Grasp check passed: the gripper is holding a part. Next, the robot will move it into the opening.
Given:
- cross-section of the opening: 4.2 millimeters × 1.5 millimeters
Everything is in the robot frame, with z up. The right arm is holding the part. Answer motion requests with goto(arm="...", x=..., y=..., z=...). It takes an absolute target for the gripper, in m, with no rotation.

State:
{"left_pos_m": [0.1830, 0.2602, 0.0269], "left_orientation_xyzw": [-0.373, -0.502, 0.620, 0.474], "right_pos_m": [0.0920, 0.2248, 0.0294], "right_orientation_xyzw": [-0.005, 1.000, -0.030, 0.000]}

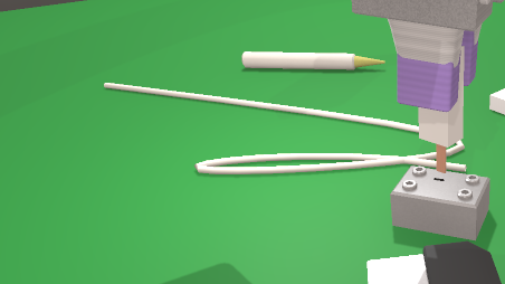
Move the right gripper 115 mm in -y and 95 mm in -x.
goto(arm="right", x=-0.0030, y=0.1098, z=0.0294)
